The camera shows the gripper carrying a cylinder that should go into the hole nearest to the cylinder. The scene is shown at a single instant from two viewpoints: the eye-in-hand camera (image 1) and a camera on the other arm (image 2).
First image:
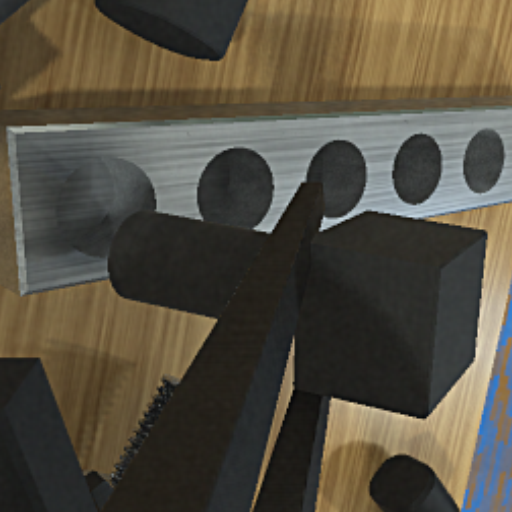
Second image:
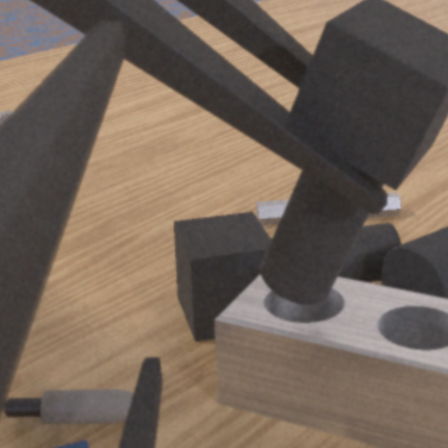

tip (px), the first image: (140, 255)
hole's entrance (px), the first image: (108, 207)
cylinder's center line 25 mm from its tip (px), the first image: (237, 274)
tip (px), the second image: (295, 278)
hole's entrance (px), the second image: (304, 302)
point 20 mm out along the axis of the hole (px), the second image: (305, 239)
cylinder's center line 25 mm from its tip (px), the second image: (327, 208)
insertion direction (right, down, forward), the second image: [-0.01, 0.92, 0.40]
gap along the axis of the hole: 12.1 mm
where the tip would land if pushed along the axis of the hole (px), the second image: (294, 316)
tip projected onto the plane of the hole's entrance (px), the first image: (113, 243)
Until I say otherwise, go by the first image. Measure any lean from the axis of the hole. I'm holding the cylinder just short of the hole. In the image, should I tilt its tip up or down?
Up
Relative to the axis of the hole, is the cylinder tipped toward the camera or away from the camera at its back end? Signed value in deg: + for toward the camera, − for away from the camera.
-21
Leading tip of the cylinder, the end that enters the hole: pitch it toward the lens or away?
Away
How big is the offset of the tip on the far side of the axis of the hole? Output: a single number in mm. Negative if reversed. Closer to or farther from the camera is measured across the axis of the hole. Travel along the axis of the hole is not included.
+4.8
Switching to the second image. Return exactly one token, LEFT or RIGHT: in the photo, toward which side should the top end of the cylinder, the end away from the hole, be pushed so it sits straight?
LEFT
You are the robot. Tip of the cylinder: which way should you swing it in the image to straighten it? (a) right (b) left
a
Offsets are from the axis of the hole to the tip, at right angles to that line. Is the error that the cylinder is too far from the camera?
No
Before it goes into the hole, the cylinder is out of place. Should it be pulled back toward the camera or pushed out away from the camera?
Pushed out
